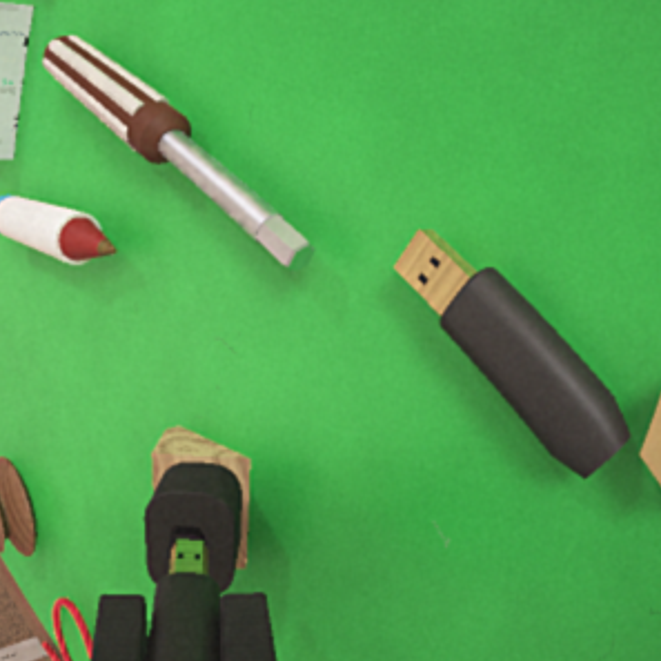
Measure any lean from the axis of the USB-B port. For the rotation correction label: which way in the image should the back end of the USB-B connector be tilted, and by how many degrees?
Left, 9°

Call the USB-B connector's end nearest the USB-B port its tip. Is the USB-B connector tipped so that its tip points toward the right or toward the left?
Its tip points toward the left.

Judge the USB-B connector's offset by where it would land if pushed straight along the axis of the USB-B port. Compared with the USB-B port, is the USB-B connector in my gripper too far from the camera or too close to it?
It's too close to the camera.

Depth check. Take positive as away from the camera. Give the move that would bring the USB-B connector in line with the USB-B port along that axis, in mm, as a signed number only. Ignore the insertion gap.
+2.7

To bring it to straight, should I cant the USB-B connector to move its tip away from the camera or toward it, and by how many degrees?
Tip away from the camera, 4°

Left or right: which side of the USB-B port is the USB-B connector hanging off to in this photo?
right
